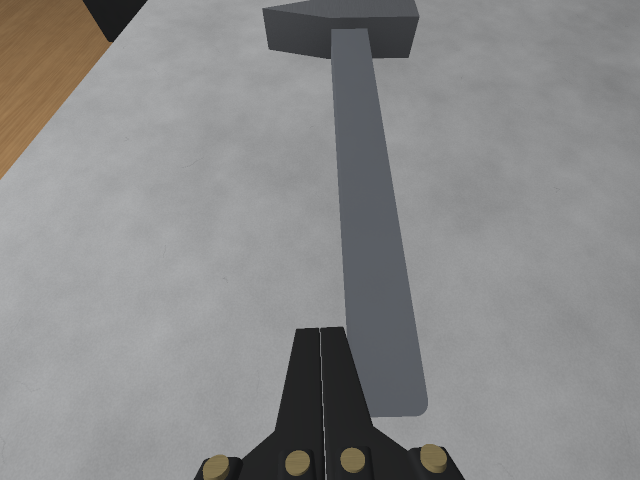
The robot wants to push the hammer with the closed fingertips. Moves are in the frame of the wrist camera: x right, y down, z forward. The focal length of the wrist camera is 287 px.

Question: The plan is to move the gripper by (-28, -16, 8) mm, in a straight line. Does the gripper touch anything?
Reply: No
